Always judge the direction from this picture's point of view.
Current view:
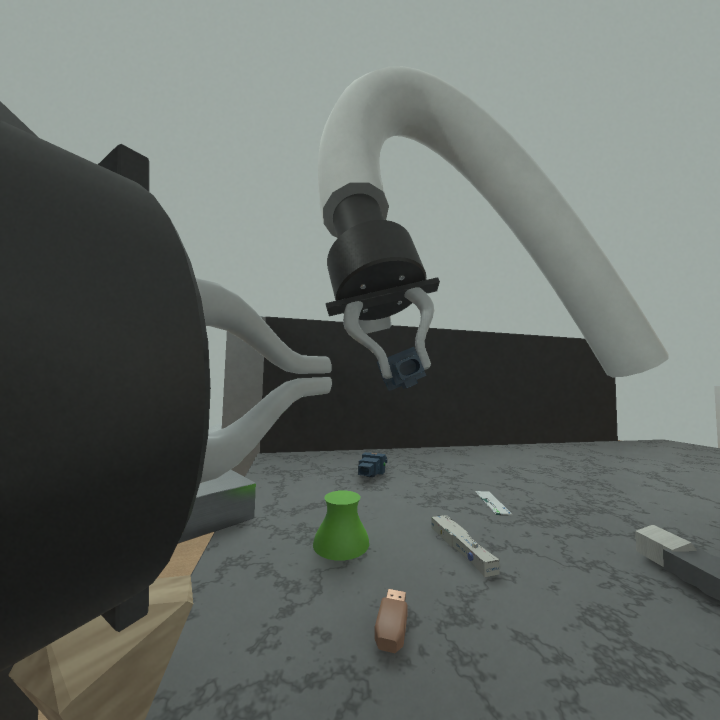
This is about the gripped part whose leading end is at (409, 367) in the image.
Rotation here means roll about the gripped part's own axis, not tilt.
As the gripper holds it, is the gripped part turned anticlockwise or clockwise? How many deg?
9 degrees anticlockwise
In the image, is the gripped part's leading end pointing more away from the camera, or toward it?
toward
